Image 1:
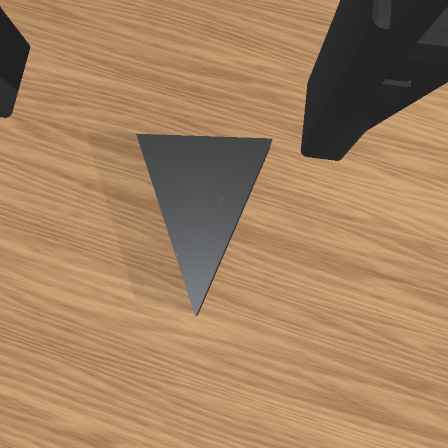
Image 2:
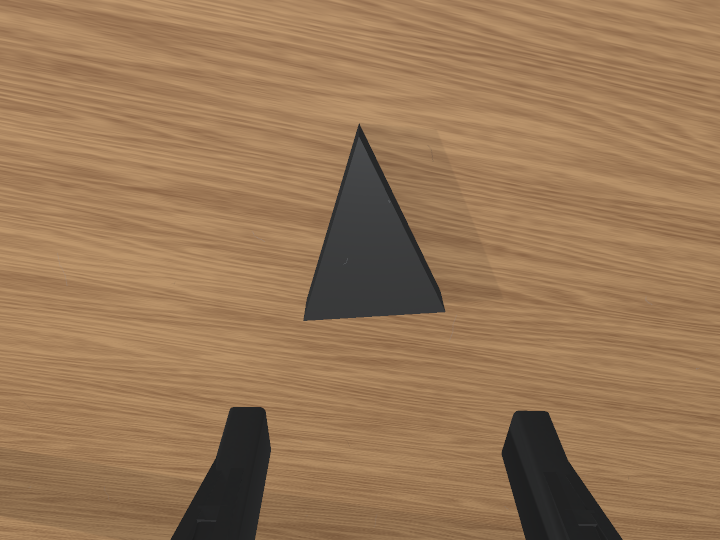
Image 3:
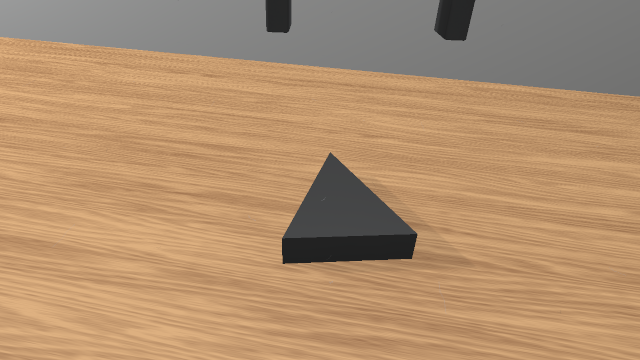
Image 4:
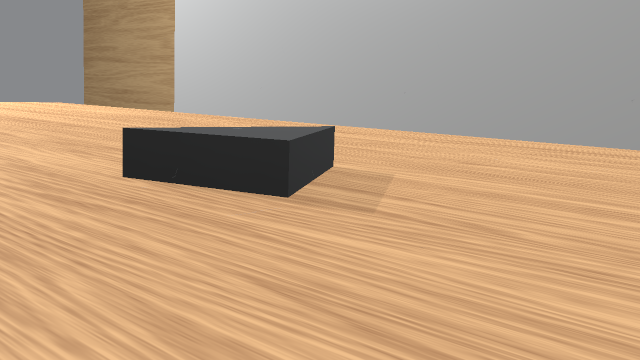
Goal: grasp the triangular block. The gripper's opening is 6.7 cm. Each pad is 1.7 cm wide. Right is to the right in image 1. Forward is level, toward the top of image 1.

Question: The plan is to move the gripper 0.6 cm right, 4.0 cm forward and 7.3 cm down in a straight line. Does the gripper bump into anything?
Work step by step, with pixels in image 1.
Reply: Path of the gripper's tip: (161, 98) to (205, 106)
Height above the table: 10.8 cm to 3.5 cm
Nothing is in the way.
Answer: No.
